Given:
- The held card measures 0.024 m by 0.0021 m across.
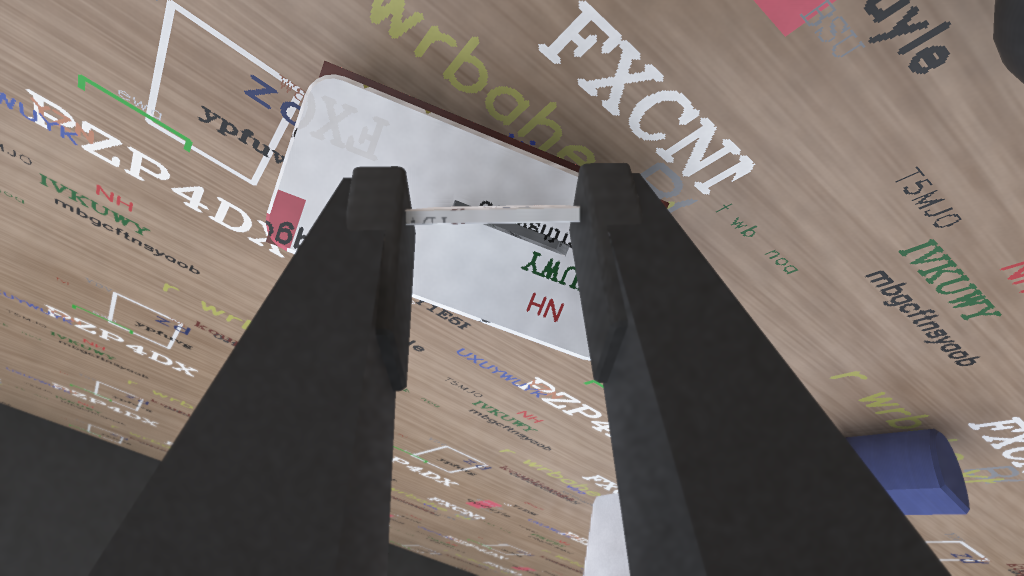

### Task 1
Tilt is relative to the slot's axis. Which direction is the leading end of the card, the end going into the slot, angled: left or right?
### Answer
right
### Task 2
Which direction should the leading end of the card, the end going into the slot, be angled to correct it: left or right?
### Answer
left
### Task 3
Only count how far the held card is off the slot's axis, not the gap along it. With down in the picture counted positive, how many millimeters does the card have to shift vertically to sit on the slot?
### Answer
3 mm
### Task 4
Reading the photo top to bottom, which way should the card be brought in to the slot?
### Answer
Toward the bottom
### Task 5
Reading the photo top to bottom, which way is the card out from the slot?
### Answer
Toward the top
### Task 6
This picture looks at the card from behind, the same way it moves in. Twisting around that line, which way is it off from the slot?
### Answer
Counterclockwise.
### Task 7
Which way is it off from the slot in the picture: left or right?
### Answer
Left
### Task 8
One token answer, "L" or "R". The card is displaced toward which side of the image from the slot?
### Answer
L
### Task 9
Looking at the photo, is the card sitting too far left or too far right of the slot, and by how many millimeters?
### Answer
Too far left, 3 mm
